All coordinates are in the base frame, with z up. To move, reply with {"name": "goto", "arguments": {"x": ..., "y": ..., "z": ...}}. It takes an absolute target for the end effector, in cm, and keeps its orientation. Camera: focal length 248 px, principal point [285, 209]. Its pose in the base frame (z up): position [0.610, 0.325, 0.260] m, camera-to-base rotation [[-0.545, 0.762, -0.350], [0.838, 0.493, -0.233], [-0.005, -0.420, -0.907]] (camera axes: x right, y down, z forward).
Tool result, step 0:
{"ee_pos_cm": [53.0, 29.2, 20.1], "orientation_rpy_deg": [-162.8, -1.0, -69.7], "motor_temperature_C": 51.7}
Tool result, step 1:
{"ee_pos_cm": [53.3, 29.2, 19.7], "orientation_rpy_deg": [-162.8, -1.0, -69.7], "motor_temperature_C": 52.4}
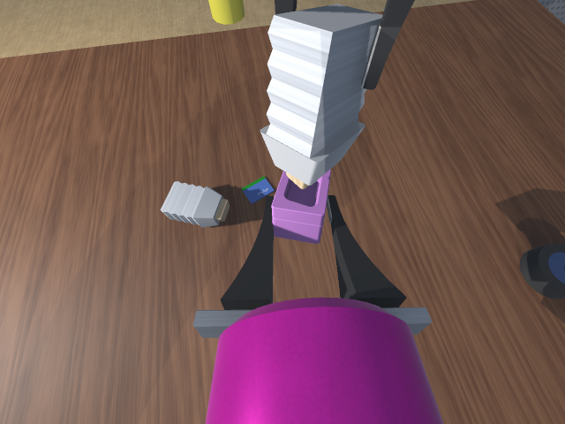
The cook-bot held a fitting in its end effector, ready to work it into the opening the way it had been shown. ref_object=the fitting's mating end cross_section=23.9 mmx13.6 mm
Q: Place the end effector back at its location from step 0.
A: {"name": "goto", "arguments": {"x": 53.0, "y": 29.2, "z": 20.1}}
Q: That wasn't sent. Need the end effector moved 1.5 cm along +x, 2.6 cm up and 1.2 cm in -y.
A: {"name": "goto", "arguments": {"x": 54.8, "y": 28.0, "z": 22.3}}
